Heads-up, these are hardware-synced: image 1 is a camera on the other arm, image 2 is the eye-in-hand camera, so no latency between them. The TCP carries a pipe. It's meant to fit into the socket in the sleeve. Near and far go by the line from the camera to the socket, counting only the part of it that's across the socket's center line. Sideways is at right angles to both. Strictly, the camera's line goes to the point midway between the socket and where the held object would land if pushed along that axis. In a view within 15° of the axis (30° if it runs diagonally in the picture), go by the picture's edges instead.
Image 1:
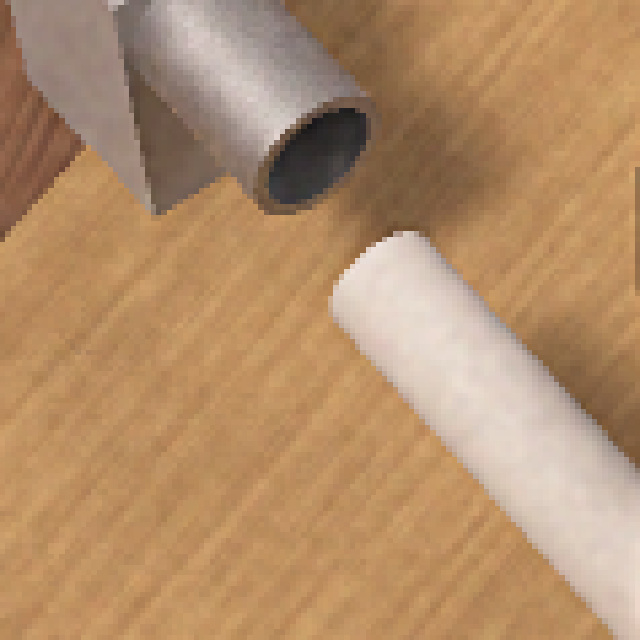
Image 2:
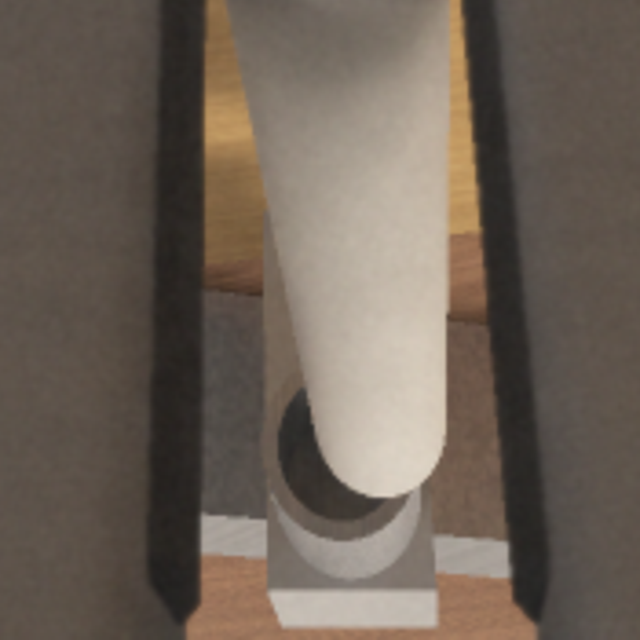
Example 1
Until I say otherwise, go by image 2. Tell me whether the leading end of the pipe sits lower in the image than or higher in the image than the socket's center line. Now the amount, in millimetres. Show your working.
Leading end at (379, 419), socket at (340, 445)
Gap along the axis ≈ 13.5 mm
Pushed straight in, it lands at (383, 457)
Its miss has a component of 12.6 px toward the bottom of the picture
Scale that way ≈ 14.39 px/mm
Offset = 12.6 / 14.39 = 0.9 mm
Answer: lower, 0.9 mm
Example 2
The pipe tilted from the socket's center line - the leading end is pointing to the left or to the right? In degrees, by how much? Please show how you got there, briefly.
Leading end at (379, 419)
50 mm back along its center line: (359, 214)
If it were straight, that would be at (360, 218)
The difference has a component of 0.5 px to the left
At about 17.53 px/mm, that's 0.5 / 17.53 = 0.0 mm
Its tail end leans asin(0.0 / 50) = 0° that way
Answer: 0°
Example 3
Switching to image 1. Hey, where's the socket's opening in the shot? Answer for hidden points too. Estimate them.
(318, 156)
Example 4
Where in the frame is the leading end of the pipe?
(379, 278)
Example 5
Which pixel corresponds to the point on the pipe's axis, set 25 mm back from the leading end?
(568, 488)
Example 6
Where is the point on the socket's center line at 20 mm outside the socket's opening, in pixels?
(462, 314)
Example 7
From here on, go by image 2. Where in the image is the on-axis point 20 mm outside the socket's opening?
(330, 386)
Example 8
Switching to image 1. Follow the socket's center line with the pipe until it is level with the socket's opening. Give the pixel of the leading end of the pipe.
(283, 171)
